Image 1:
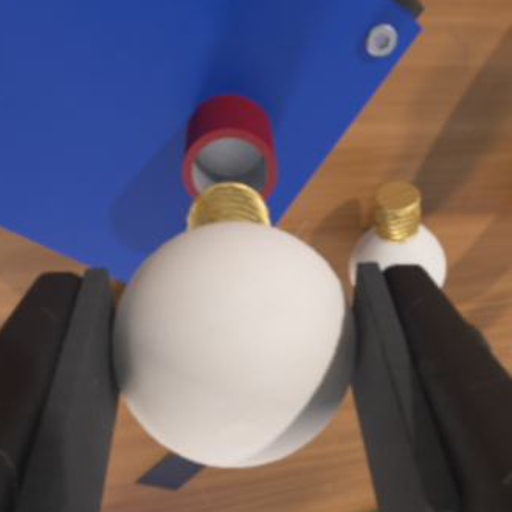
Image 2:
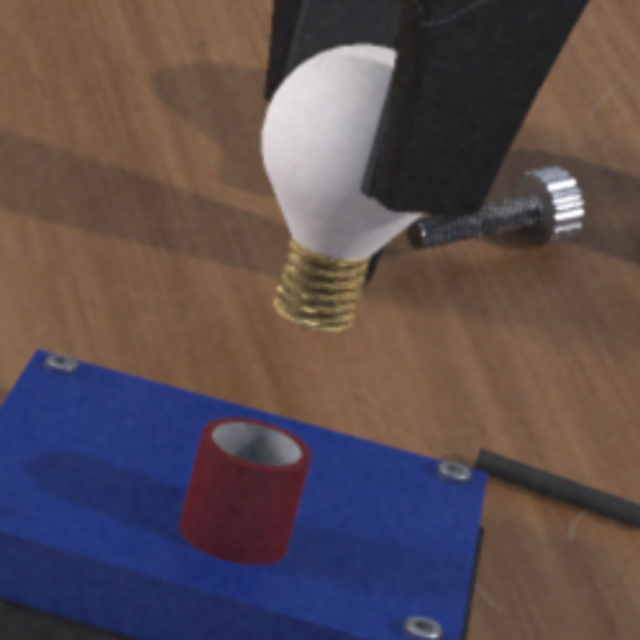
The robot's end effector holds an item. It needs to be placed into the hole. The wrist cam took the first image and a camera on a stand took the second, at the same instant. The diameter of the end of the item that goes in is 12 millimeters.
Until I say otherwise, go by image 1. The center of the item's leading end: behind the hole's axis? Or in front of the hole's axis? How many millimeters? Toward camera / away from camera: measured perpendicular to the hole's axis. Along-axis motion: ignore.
in front, 3.9 mm
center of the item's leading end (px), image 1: (228, 216)
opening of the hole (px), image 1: (230, 173)
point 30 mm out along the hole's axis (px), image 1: (232, 272)
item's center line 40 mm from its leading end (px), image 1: (239, 426)
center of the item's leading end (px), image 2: (312, 315)
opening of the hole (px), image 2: (256, 443)
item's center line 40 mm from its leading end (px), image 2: (381, 60)
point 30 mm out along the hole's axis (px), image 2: (302, 261)
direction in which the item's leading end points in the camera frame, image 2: [-0.16, 0.89, 0.42]
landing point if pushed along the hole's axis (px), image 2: (279, 443)
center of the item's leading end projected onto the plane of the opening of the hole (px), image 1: (227, 153)

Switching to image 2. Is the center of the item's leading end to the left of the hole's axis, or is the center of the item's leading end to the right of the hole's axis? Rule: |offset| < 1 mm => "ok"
right

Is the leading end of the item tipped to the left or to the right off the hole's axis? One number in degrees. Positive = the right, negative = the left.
-0.5
